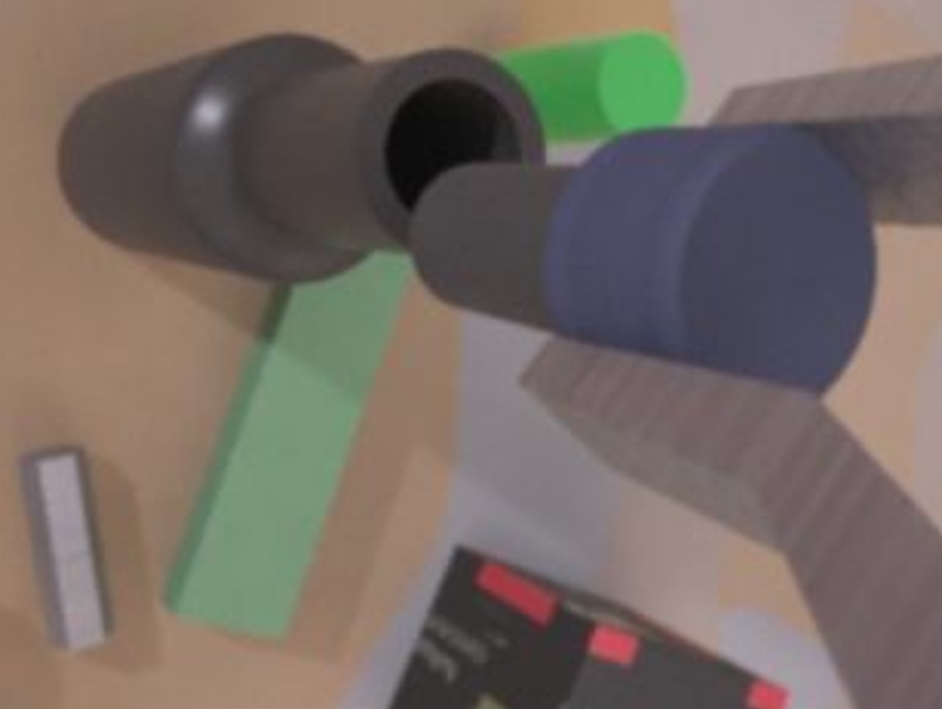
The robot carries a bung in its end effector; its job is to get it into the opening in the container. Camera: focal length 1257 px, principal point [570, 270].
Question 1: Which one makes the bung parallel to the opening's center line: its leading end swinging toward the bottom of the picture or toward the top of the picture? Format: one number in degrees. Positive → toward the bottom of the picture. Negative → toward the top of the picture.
1

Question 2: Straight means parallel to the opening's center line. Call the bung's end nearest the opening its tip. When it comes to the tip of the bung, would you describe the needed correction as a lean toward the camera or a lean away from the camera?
Away

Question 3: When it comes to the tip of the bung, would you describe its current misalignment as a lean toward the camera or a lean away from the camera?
Toward

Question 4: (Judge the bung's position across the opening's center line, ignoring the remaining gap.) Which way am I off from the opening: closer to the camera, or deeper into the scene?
Closer to the camera.

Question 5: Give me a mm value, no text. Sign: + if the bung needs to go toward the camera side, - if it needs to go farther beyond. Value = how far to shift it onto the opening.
-1.9
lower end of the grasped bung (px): [474, 237]
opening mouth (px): [454, 154]
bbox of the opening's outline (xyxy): [384, 78, 520, 230]
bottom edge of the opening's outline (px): [452, 230]
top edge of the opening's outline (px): [456, 78]
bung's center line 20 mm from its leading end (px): [593, 253]
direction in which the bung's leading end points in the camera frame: [-0.58, -0.09, 0.81]
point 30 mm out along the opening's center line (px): [609, 149]
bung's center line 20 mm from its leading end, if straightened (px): [579, 247]
